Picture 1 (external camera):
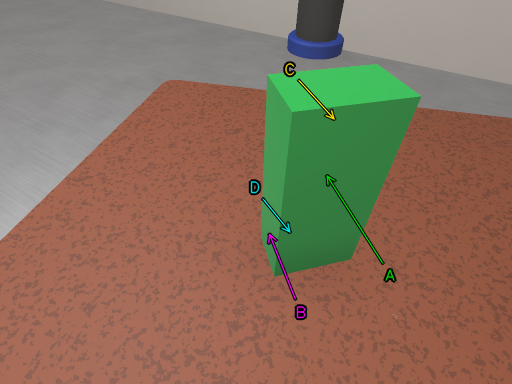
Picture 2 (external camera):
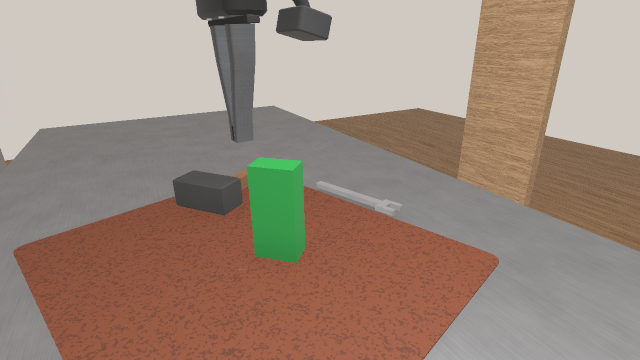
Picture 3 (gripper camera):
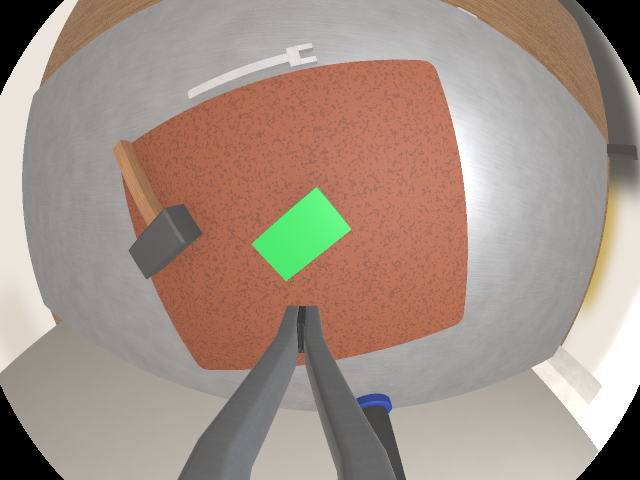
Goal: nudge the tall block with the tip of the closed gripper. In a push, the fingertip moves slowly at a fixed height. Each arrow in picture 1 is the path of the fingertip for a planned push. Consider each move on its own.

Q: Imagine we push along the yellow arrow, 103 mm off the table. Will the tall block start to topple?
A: Yes.

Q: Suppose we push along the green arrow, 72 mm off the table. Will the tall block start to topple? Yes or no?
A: Yes
